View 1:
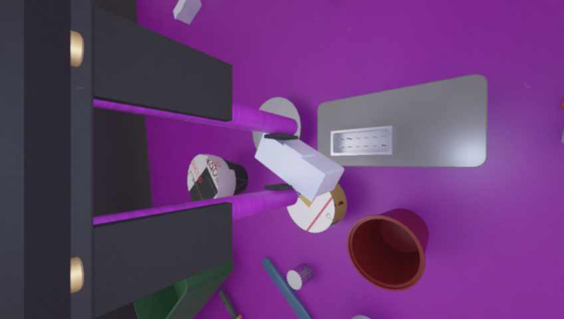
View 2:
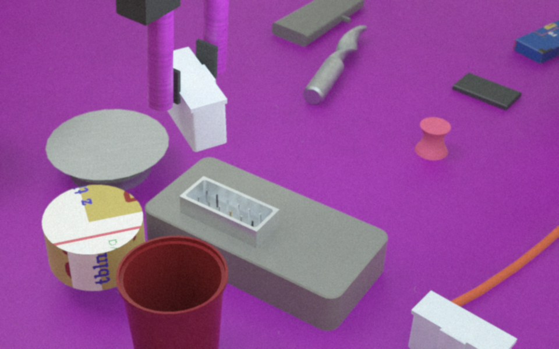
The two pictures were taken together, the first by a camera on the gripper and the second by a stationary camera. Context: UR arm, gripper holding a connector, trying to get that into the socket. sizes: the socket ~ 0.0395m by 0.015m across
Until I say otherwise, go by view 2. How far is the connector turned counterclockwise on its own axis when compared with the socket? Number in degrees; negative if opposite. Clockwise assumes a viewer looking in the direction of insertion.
-31

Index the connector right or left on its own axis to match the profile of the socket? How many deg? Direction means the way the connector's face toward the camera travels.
right, 31°

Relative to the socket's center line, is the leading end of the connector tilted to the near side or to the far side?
far side

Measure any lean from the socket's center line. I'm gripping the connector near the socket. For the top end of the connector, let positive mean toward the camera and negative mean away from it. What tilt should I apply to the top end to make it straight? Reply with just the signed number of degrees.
-3

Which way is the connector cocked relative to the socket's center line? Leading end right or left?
right

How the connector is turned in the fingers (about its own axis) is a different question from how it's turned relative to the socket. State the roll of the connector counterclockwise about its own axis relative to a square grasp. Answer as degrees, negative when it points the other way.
-31

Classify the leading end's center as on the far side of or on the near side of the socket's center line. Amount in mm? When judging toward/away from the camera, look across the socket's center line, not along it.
near side, 4.7 mm

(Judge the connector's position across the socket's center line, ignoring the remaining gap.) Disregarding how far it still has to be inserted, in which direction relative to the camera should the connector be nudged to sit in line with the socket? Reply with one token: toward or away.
away
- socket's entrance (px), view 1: (358, 141)
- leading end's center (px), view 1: (310, 161)
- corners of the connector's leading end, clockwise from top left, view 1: (290, 133), (345, 168), (332, 191), (281, 155)
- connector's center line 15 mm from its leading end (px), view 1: (294, 163)
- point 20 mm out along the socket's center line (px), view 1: (346, 140)
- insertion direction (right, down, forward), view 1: [0.64, -0.02, 0.76]
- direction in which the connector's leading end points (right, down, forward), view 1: [0.63, -0.08, 0.77]
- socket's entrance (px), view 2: (229, 202)
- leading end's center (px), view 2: (193, 121)
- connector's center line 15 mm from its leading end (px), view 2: (190, 91)
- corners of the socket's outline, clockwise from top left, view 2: (184, 195), (204, 179), (274, 210), (255, 228)
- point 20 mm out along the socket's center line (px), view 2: (228, 167)
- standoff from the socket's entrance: 48.6 mm
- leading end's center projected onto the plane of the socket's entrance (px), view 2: (196, 210)
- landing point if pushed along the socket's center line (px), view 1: (346, 160)

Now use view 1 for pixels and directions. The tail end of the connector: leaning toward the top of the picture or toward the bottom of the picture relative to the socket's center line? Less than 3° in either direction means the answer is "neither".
down

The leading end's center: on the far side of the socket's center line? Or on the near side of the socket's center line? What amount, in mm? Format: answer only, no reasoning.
far side, 8.0 mm

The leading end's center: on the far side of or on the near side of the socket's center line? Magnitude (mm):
far side, 8.0 mm
